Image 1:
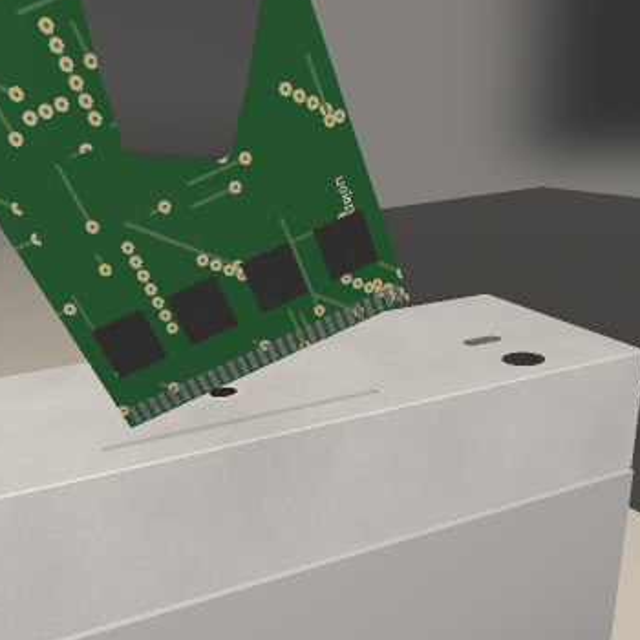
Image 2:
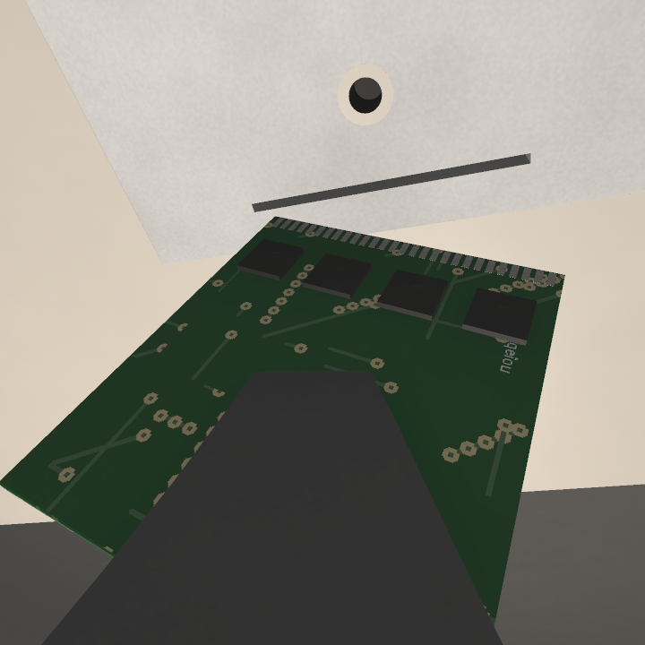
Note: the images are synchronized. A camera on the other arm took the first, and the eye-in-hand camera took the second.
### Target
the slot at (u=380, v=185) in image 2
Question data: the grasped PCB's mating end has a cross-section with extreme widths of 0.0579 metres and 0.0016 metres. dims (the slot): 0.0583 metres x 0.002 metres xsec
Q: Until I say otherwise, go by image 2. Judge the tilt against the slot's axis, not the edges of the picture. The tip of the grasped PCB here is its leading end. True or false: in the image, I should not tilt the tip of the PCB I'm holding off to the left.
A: False
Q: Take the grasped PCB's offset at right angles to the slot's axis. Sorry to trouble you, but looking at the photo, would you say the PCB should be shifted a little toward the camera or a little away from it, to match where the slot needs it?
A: toward
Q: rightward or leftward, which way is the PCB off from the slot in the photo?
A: rightward
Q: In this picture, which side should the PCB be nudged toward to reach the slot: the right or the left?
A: It should be nudged toward the left.
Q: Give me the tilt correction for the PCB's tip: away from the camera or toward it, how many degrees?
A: Away from the camera, 6°
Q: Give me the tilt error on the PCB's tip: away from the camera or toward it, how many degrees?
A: Toward the camera, 6°
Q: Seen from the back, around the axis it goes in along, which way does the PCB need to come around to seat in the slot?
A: Counterclockwise
